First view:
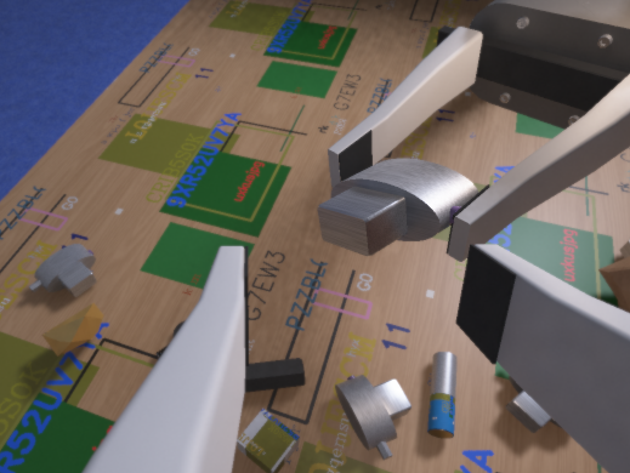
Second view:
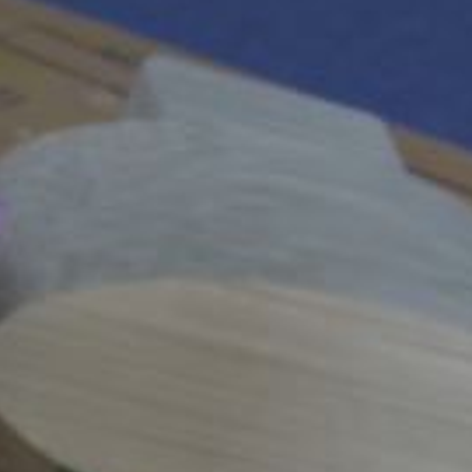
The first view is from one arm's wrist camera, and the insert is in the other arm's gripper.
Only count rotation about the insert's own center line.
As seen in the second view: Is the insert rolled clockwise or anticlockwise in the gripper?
Clockwise
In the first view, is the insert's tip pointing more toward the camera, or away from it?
Toward
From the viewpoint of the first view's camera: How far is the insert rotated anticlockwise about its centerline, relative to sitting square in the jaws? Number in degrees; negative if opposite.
17
